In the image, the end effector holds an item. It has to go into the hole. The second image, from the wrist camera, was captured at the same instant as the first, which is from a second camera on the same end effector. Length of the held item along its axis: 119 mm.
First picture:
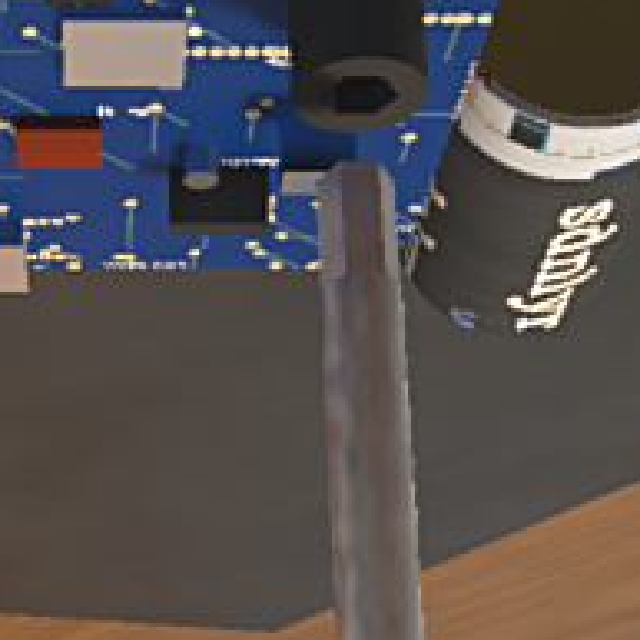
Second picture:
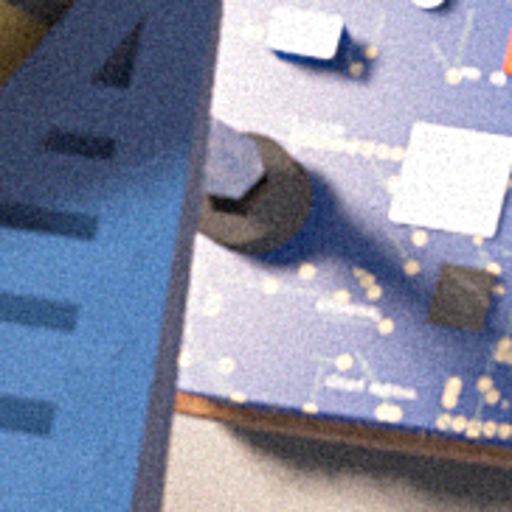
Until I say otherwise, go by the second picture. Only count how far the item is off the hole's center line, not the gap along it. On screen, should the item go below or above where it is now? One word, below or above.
below

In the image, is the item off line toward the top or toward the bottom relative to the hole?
Toward the top

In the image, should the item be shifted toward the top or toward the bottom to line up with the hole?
Toward the bottom

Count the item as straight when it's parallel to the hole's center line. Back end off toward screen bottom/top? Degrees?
Toward screen bottom, 3°

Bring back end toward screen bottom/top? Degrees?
Toward screen top, 3°

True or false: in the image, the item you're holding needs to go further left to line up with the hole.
True

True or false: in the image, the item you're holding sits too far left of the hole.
False
